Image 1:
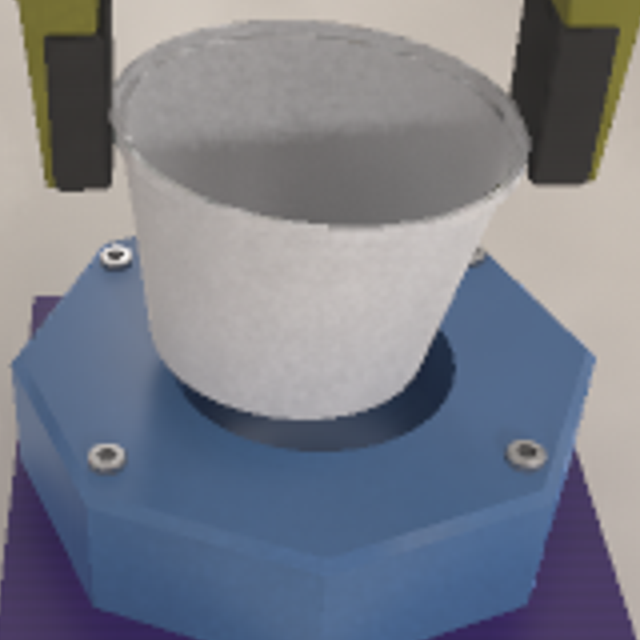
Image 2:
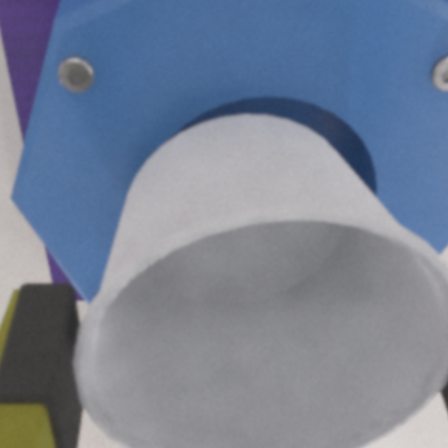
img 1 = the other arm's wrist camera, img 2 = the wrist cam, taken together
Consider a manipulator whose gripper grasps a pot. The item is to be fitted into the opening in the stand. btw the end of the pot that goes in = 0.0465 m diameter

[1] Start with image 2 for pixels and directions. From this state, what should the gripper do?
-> Swing the pot's rear end 4° left, pivoting on its leading end. Shift the pot 4.5 mm right and 1.2 mm away from the camera. Then push it straight in.
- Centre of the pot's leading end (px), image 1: (286, 329)
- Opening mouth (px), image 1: (312, 357)
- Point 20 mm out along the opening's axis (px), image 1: (319, 260)
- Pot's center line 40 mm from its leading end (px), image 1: (317, 118)
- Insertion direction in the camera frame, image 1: [0.03, 0.73, 0.68]
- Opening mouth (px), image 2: (258, 207)
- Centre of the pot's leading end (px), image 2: (238, 221)
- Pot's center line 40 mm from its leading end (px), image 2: (268, 369)
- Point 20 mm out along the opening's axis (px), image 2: (266, 269)
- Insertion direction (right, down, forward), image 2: [0.00, -0.74, 0.67]
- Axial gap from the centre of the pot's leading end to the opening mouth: 5.6 mm
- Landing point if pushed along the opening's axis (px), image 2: (236, 205)
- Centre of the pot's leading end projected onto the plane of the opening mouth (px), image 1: (284, 355)

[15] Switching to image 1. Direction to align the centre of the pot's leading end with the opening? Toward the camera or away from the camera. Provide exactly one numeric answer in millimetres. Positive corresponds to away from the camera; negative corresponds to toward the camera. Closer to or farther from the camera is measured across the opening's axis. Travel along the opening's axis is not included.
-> 0.0
